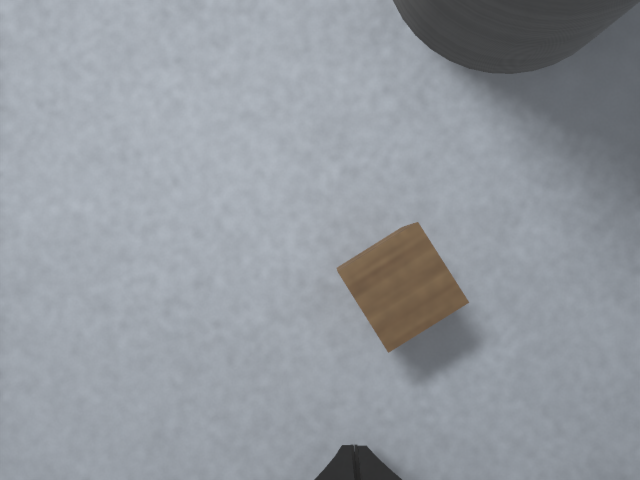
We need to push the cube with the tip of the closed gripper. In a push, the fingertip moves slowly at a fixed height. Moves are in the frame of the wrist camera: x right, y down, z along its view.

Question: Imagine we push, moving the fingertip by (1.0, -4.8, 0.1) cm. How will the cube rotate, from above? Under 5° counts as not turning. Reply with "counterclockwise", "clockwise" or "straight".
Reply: straight
